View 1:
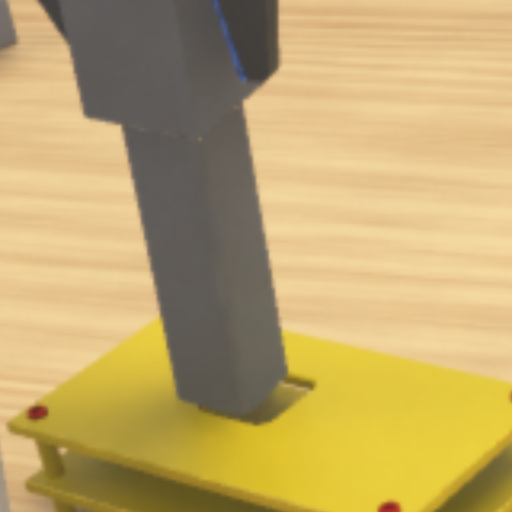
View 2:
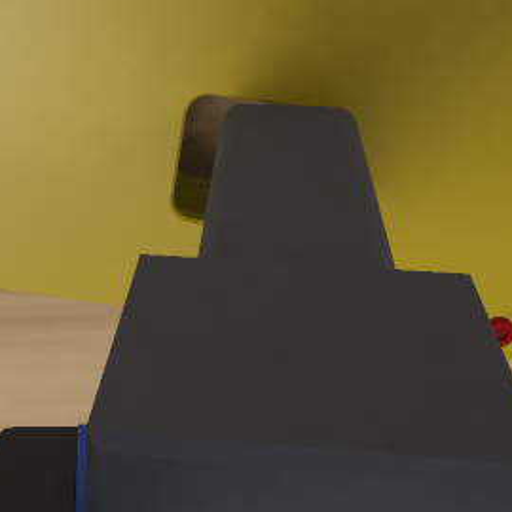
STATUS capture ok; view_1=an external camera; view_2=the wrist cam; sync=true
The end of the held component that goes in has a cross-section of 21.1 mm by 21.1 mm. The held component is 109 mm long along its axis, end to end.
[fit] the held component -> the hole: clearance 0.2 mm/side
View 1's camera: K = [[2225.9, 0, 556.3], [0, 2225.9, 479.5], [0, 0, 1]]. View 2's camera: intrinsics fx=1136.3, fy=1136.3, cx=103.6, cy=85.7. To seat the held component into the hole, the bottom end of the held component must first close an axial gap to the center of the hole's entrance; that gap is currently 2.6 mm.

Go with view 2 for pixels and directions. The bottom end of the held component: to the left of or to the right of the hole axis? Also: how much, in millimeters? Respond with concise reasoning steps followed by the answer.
Tip at [286, 169], hole at [245, 165]
Gap along the axis ≈ 2.6 mm
Pushed straight in, it lands at [285, 163]
Its miss has a component of 38.6 px to the right
Scale that way ≈ 6.25 px/mm
Offset = 38.6 / 6.25 = 6.2 mm
So: right, 6.2 mm
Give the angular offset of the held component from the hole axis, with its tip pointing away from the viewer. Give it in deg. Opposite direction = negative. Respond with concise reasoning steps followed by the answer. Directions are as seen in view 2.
Tip at [286, 169]
50 mm back along its center line: [290, 296]
If it were straight, that would be at [330, 319]
The difference has a component of 29.7 px toward the viewer
At about 7.76 px/mm, that's 29.7 / 7.76 = 3.8 mm
Its tail end leans asin(3.8 / 50) = 4° that way, so its tip points away from the viewer
So: +4
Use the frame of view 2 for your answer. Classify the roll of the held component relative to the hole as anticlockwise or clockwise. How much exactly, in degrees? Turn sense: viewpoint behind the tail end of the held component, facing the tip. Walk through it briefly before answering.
Across its tip, its midline runs from [220, 166] to [354, 172]
Matched to the hole, that would run from [221, 158] to [353, 180]
So it's rolled about 7° anticlockwise
So: anticlockwise, 7°
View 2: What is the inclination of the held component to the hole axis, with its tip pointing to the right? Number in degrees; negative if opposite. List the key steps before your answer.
Tip at [286, 169]
50 mm back along its center line: [290, 296]
If it were straight, that would be at [330, 319]
The difference has a component of 33.5 px to the left
At about 8.65 px/mm, that's 33.5 / 8.65 = 3.9 mm
Its tail end leans asin(3.9 / 50) = 4° that way, so its tip points to the right
So: +4
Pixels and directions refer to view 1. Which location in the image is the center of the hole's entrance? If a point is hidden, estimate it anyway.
[257, 395]
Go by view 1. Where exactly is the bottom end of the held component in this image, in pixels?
[232, 383]
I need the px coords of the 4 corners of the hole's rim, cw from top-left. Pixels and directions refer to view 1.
[194, 408], [252, 365], [320, 381], [263, 426]
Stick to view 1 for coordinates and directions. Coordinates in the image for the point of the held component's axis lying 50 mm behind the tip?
[198, 202]
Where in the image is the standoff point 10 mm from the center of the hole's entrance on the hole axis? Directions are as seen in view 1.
[249, 358]
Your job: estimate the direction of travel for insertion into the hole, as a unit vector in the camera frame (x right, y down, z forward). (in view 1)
[0.12, 0.83, 0.54]
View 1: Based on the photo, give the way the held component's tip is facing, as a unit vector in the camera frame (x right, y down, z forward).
[0.06, 0.79, 0.61]
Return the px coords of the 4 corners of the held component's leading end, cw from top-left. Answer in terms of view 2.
[222, 102], [358, 107], [350, 236], [218, 228]
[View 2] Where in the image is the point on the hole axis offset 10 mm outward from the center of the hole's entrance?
[250, 187]
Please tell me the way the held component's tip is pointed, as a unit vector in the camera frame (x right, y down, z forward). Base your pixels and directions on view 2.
[0.15, -0.23, 0.96]
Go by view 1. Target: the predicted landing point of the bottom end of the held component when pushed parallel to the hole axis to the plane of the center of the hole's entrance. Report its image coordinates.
[235, 392]
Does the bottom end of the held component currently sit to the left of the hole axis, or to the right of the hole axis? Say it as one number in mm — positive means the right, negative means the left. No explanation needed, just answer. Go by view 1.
-5.1
